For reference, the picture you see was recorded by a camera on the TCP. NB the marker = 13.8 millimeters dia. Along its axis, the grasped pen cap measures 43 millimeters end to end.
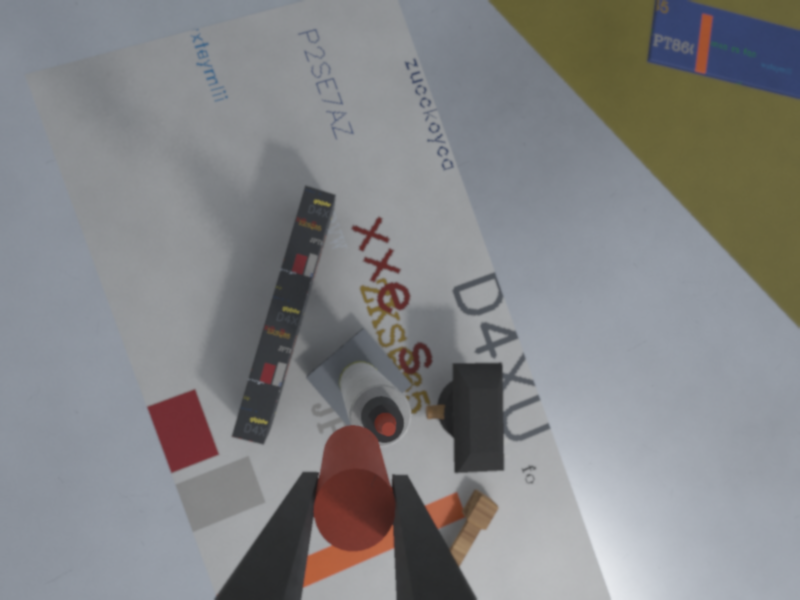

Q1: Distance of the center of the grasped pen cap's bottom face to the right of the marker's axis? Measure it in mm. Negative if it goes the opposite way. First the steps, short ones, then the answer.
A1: Leading end at (352, 453), marker at (388, 429)
Gap along the axis ≈ 7.0 mm
Pushed straight on, it lands at (350, 447)
Its miss has a component of 37.8 px to the left
Scale that way ≈ 3.28 px/mm
Offset = 37.8 / 3.28 = 11.5 mm
Final answer: -11.5
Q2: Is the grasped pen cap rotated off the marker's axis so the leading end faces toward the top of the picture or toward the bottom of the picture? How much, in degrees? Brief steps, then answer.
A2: Leading end at (352, 453)
30 mm back along its center line: (353, 488)
If it were straight, that would be at (359, 488)
The difference has a component of 0.0 px toward the bottom of the picture
At about 4.43 px/mm, that's 0.0 / 4.43 = 0.0 mm
Its rear end leans asin(0.0 / 30) = 0° that way
Final answer: 0 degrees
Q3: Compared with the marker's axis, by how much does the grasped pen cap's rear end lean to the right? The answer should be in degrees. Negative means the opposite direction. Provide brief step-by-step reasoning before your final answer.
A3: Leading end at (352, 453)
30 mm back along its center line: (353, 488)
If it were straight, that would be at (359, 488)
The difference has a component of 5.9 px to the left
At about 4.38 px/mm, that's 5.9 / 4.38 = 1.3 mm
Its rear end leans asin(1.3 / 30) = 2° that way, so its leading end points to the right
Final answer: -2
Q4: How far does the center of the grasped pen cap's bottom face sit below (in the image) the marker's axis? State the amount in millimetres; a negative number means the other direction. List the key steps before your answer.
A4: Leading end at (352, 453), marker at (388, 429)
Gap along the axis ≈ 7.0 mm
Pushed straight on, it lands at (350, 447)
Its miss has a component of 17.4 px toward the bottom of the picture
Scale that way ≈ 3.32 px/mm
Offset = 17.4 / 3.32 = 5.2 mm
Final answer: 5.2
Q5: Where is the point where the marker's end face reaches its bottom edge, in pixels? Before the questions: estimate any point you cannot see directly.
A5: (388, 435)
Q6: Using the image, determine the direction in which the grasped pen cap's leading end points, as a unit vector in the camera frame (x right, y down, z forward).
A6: [-0.09, 0.04, 1.00]
